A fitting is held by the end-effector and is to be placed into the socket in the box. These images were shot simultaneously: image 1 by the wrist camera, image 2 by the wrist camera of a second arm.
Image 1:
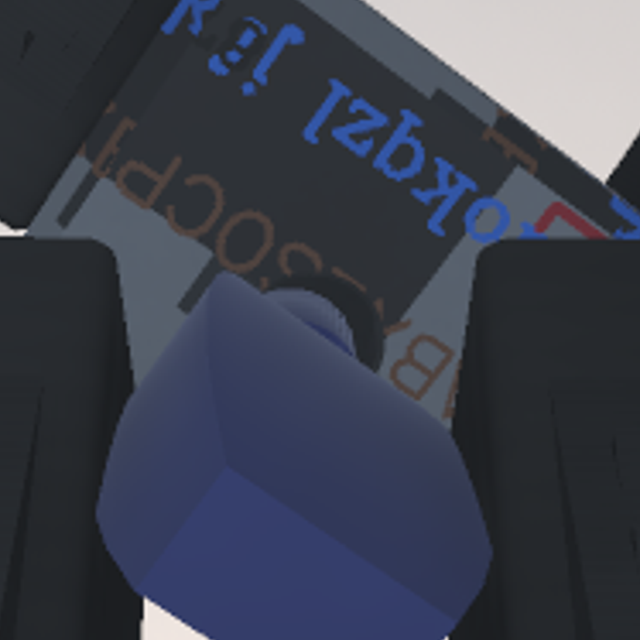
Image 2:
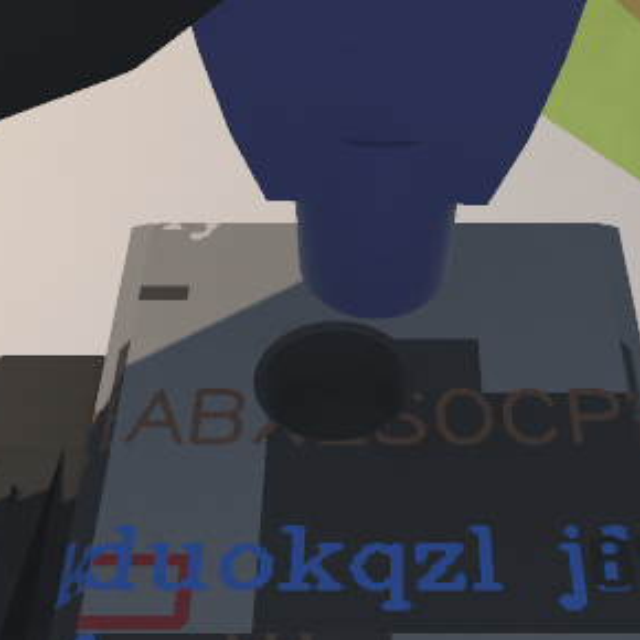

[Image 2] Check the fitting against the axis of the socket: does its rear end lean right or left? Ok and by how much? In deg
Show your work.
Tip at (374,266)
10 mm back along its center line: (381,39)
If it were straight, that would be at (373,31)
The difference has a component of 6.9 px right
At about 30.44 px/mm, that's 6.9 / 30.44 = 0.2 mm
Its rear end leans asin(0.2 / 10) = 1° that way, so its tip points left
Answer: 1° right
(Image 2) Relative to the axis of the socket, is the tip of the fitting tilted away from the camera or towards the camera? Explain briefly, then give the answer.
If it were straight, the fitting would be seen about 48° from end-on
It's seen about 46° from end-on
Its rear end leans 48 - 46 = 2° towards the camera, so its tip points away from the camera
Answer: away
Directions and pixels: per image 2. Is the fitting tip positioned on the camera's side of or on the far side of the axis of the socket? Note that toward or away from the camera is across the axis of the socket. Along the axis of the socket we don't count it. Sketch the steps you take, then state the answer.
Image 2: tip at (374,266), socket at (334,378)
Image 1: tip at (290,350), socket at (312,343)
Let g be the gap along the axis, d the offset away from image 2's camera, and s the offset to the right in image 2
s ≈ 1.9 mm
In image 2 it looks 4.5 mm out along the axis: 0.67 g + 0.74 d - 0.02 s = 4.5
In image 1 it looks -1.1 mm across the axis (right is positive): -0.6 d - 0.8 s = -1.1
Solving: g = 7.5 mm, d = -0.7 mm
Answer: camera's side
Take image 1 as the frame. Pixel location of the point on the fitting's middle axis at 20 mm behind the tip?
(293,467)
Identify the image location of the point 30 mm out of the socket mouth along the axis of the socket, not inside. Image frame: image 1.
(323,561)
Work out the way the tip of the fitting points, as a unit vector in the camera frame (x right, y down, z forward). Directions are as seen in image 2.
[-0.02, 0.52, 0.85]
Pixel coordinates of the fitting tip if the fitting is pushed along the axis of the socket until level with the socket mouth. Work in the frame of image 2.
(374,387)
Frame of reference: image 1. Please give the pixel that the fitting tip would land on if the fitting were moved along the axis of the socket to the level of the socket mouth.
(290,314)
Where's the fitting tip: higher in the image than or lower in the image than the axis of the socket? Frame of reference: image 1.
higher
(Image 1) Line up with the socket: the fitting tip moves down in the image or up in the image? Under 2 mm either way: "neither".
neither
